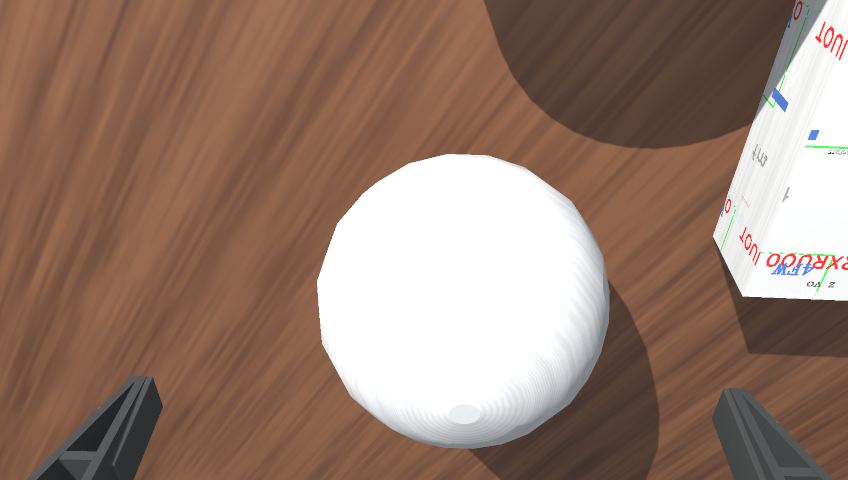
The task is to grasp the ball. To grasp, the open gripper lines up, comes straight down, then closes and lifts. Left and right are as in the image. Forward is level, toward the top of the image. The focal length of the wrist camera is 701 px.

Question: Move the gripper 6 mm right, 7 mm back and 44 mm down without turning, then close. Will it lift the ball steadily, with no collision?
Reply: Yes
